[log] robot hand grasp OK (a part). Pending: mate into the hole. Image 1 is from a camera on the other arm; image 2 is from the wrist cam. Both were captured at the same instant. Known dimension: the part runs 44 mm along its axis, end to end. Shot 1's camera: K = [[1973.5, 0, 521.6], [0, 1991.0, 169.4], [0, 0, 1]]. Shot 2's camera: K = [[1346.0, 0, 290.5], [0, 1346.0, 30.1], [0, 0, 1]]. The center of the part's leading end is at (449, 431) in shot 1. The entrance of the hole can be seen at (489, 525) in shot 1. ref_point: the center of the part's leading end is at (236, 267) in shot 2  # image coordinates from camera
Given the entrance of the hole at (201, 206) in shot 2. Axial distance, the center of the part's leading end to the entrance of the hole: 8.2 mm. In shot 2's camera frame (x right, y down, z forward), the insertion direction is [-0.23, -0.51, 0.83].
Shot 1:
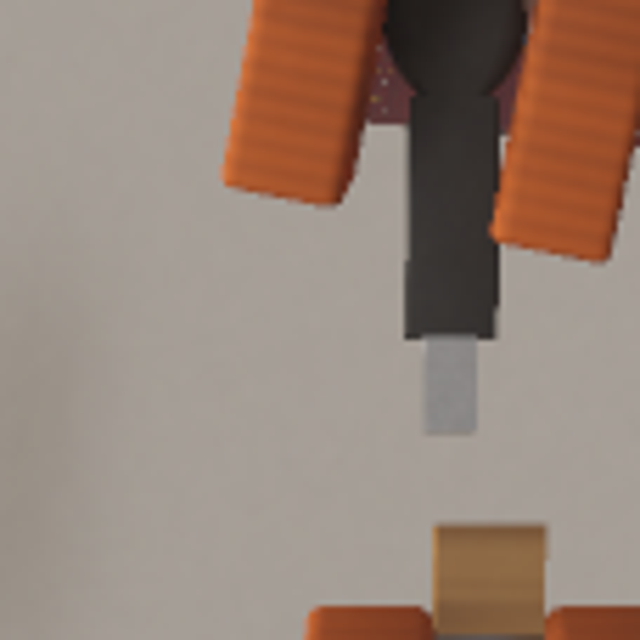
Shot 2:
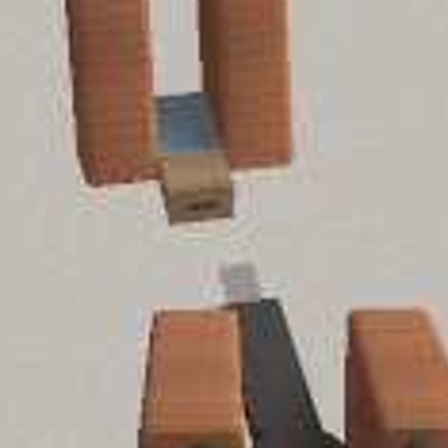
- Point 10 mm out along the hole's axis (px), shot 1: (489, 405)
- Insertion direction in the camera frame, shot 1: [0.00, 0.97, -0.23]
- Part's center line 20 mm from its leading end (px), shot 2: (268, 373)
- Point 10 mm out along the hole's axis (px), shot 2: (215, 252)
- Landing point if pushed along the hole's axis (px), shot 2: (224, 229)
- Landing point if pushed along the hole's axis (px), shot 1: (448, 527)

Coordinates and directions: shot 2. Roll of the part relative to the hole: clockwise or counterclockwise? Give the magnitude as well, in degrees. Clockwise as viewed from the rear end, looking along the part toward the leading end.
Can't tell exactly from this view: probably between 9.0° clockwise and 26.0° counterclockwise. A closer look or another angle would help.

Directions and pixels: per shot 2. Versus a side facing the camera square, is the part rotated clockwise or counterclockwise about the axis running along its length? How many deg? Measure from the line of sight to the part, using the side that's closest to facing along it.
Unclear from this view: somewhere between 22.0° clockwise and 14.0° counterclockwise. I'd look again from closer, or from another side.

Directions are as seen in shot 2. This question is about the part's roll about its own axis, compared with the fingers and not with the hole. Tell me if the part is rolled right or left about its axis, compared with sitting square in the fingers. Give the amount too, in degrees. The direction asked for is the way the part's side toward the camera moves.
Hard to tell from this view: somewhere between 30.0° left and 6.0° right. A closer look or another angle would help.

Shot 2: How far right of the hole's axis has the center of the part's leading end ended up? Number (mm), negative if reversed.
2.1

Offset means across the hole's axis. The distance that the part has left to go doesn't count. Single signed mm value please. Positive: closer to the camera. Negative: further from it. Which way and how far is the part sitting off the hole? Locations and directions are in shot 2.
-5.2

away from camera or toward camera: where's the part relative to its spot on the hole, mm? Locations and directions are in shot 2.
away from camera, 5.2 mm
